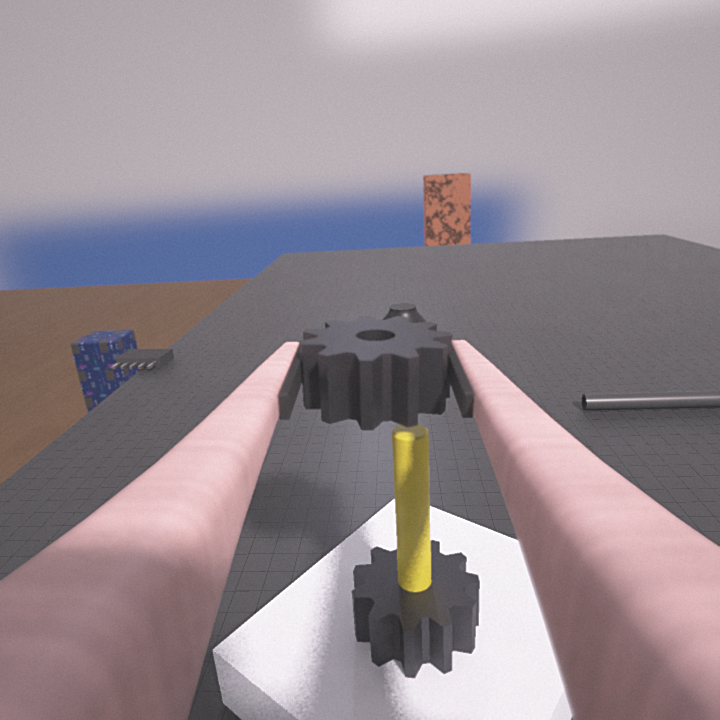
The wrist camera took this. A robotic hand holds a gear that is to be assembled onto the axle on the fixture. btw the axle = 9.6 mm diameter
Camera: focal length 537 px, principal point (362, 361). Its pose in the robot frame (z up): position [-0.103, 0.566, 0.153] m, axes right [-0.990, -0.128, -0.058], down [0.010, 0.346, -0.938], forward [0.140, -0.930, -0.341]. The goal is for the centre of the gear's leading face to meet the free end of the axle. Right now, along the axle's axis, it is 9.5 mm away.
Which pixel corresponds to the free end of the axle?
(410, 429)
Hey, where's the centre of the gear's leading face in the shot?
(376, 397)
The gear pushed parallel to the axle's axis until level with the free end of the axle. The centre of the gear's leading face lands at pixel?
(377, 430)
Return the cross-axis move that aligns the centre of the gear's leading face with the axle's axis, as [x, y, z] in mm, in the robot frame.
[-8.4, -0.5, 0.0]
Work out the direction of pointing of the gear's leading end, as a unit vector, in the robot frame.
[0.04, 0.01, -1.00]
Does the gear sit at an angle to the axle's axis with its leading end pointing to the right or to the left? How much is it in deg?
Left, 2 degrees
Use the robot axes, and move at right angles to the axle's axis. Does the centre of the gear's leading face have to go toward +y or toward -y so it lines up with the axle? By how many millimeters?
-y, 0.5 mm
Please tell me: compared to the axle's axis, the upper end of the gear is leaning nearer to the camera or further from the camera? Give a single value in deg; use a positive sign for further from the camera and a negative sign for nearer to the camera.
0
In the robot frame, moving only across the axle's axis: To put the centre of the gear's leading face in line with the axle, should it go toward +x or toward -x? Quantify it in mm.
-x, 8.4 mm
